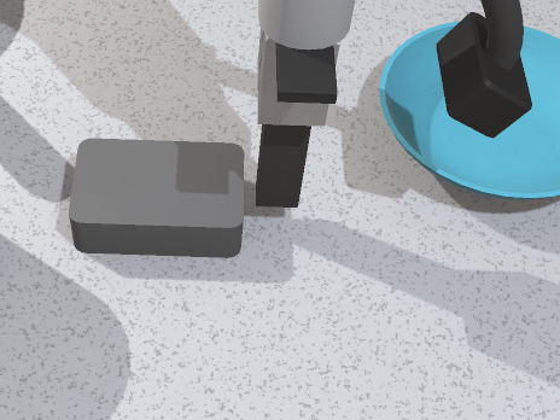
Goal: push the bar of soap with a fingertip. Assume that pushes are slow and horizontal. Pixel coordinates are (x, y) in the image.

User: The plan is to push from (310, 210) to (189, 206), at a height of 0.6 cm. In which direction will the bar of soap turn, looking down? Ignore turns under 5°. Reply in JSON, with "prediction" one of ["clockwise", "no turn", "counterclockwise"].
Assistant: {"prediction": "no turn"}
